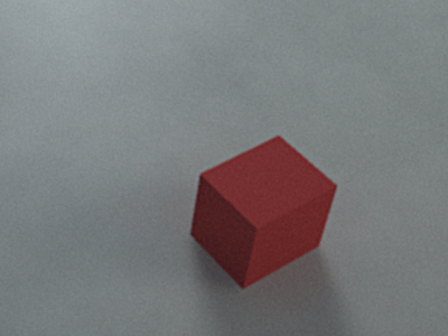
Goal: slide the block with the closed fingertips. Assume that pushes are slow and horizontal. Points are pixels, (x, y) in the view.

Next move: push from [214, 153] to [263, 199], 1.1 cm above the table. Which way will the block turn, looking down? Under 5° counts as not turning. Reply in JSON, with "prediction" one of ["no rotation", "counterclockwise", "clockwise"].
{"prediction": "clockwise"}
